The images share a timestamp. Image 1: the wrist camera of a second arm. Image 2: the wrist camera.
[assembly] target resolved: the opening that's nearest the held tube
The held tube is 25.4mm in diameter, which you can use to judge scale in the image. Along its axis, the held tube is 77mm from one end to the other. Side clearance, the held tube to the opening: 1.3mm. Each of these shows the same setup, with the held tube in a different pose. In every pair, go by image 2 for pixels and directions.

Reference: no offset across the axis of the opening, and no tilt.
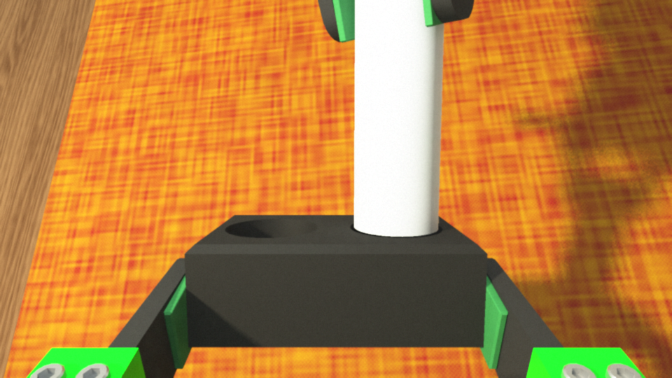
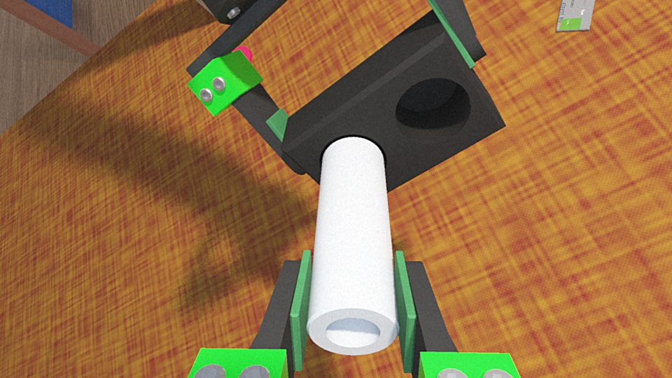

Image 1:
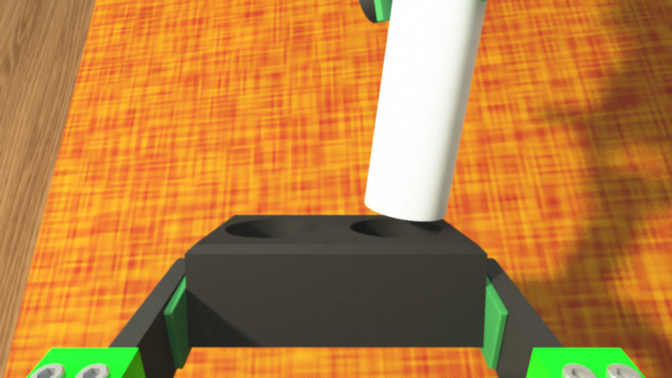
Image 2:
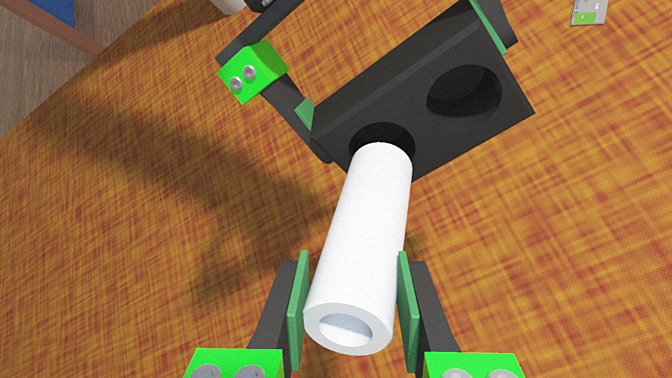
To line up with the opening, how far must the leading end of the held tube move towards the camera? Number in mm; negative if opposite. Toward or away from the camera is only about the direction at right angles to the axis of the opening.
+5.1
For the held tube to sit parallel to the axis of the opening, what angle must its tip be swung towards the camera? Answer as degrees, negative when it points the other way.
+3.4
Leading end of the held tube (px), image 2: (381, 168)
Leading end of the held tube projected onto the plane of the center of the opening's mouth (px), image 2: (380, 160)
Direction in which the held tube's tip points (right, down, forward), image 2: [0.21, -0.61, 0.77]

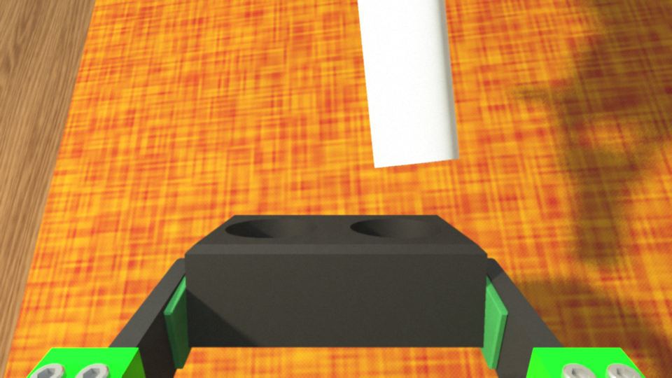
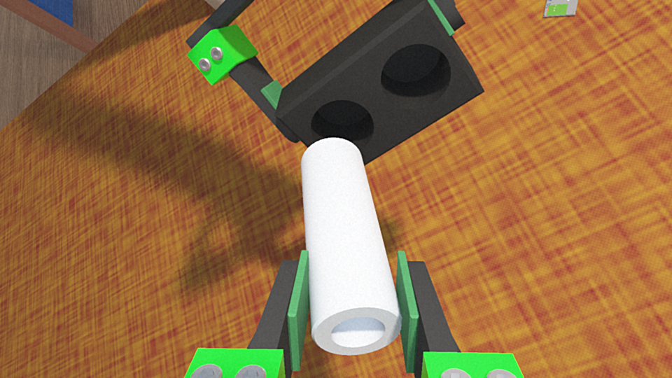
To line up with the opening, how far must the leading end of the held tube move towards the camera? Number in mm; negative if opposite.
+5.1
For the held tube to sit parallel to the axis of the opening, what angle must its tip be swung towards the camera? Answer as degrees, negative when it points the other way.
+0.5
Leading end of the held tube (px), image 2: (331, 163)
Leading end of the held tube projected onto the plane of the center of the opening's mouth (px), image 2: (333, 137)
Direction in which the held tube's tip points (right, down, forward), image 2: [-0.10, -0.64, 0.76]
